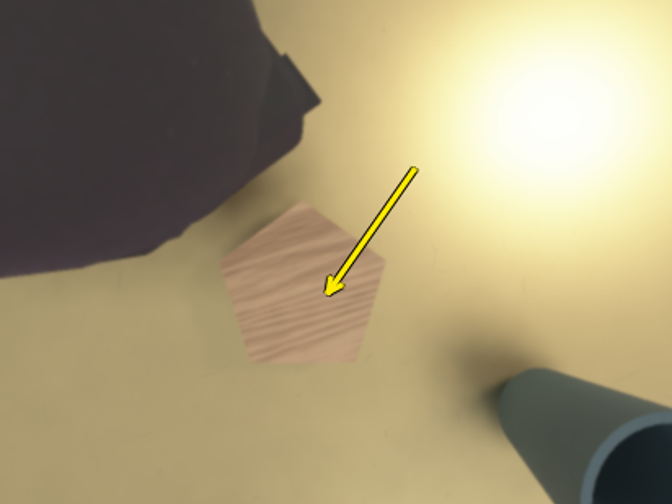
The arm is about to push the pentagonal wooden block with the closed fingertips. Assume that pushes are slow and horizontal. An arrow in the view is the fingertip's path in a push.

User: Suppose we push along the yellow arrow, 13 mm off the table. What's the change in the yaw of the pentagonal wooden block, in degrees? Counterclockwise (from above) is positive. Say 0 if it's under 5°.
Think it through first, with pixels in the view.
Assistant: The push goes from (414, 169) to (328, 292).
In the view, it goes mostly down.
The center of mass is at (302, 284).
The push's line passes right of the center of mass.
Pushing down, right of the center of mass, turns it clockwise.
Answer: -28
